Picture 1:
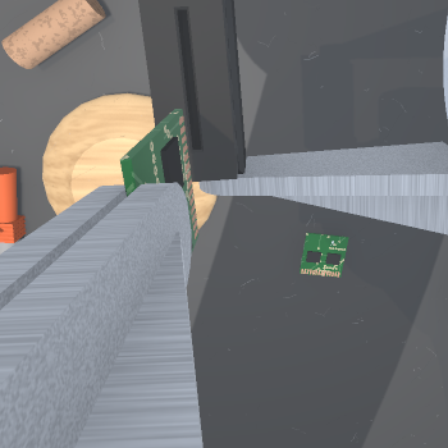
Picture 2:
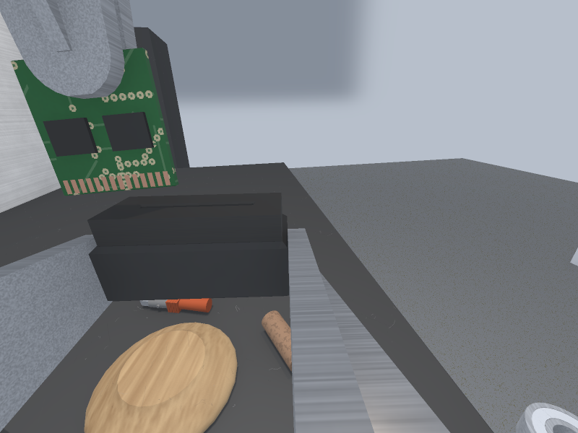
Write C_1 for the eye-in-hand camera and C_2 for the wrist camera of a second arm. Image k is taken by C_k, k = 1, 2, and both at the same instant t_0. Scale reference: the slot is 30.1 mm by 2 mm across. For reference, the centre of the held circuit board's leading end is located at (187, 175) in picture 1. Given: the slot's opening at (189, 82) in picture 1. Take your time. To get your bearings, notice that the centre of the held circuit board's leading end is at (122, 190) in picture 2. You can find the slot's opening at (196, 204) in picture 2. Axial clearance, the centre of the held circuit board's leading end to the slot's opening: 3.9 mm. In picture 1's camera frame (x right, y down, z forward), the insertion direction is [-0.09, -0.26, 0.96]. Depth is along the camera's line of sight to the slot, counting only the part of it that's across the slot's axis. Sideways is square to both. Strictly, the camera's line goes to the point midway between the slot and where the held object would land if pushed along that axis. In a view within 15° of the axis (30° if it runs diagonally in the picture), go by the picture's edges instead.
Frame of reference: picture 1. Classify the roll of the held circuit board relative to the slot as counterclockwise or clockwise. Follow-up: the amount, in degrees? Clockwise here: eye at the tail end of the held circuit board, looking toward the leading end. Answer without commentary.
0.0°
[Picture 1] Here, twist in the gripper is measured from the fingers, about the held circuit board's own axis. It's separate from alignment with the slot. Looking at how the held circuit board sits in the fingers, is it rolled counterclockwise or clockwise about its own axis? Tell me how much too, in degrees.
0.0°
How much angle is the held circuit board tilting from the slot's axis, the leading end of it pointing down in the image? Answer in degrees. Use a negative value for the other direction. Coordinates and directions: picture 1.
-3.9
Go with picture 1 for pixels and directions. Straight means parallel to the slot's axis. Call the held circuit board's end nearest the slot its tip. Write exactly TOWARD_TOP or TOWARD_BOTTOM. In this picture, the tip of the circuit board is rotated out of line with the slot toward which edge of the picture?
TOWARD_TOP
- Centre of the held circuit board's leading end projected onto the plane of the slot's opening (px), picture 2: (126, 204)
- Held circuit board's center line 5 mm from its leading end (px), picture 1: (182, 184)
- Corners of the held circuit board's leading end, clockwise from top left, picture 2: (64, 196), (69, 194), (178, 184), (176, 186)
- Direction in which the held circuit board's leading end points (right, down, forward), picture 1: [-0.01, -0.33, 0.94]
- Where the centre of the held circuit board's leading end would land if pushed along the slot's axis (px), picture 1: (190, 169)
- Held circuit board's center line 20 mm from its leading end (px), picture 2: (96, 108)
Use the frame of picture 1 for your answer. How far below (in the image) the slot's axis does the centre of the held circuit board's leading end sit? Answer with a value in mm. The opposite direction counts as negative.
20
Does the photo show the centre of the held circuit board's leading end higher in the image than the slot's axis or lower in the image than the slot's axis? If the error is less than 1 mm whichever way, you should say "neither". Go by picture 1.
Lower
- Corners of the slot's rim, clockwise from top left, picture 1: (176, 9), (186, 9), (201, 149), (192, 150)
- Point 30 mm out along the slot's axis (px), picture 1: (159, 103)
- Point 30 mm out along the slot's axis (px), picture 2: (171, 74)
